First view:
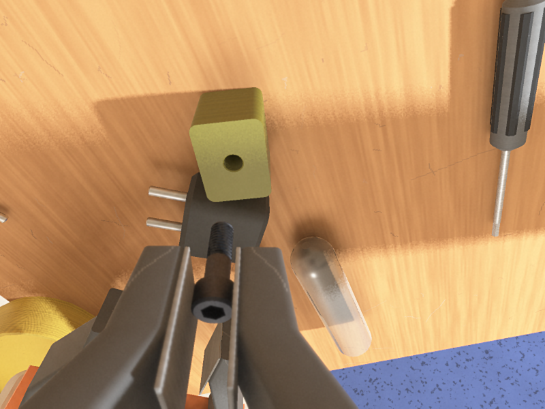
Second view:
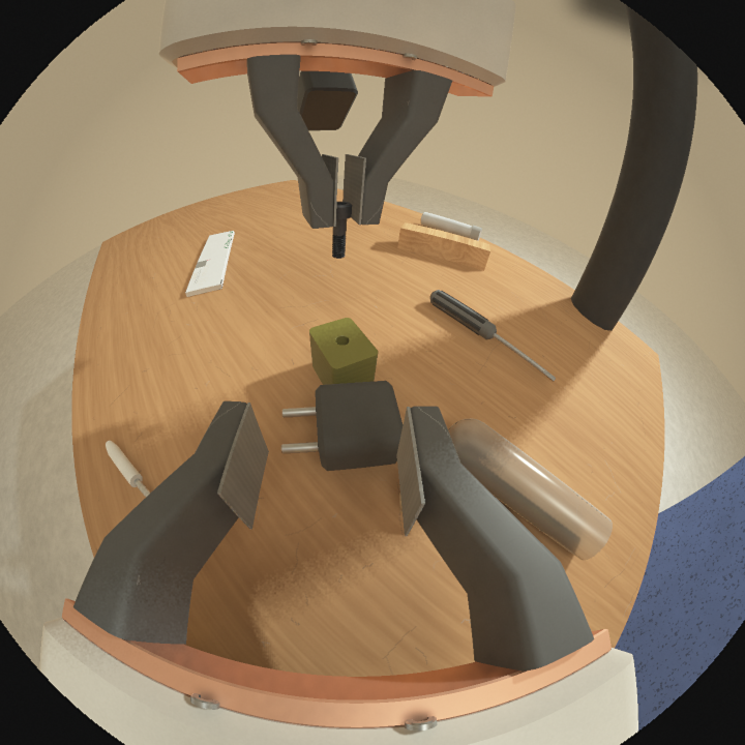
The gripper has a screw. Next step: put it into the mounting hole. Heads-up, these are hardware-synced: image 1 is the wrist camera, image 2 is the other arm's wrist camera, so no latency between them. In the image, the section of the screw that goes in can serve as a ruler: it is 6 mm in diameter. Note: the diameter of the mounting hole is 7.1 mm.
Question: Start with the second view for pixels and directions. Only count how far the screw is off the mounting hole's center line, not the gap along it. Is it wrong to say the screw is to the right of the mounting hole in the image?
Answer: Yes
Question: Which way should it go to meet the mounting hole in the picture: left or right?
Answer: Right
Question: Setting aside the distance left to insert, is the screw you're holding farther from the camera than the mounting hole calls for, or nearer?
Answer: Farther
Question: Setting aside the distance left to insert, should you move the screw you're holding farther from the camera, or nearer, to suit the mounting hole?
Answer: Nearer
